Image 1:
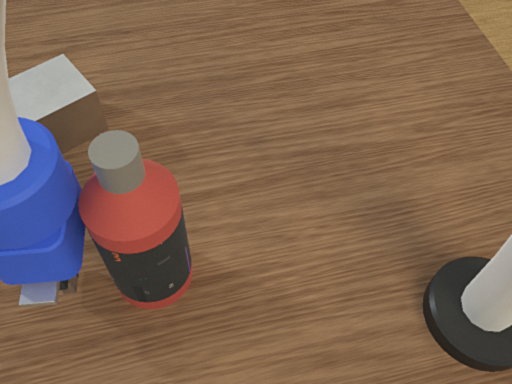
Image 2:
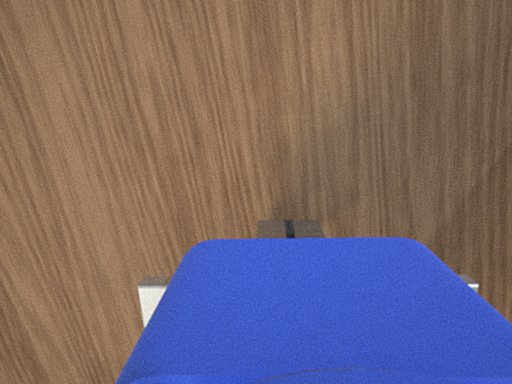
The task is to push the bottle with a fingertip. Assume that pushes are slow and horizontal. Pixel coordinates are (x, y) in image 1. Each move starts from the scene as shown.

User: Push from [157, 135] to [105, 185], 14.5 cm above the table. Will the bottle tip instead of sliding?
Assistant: Yes

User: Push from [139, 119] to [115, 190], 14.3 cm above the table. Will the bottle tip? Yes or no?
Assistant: Yes
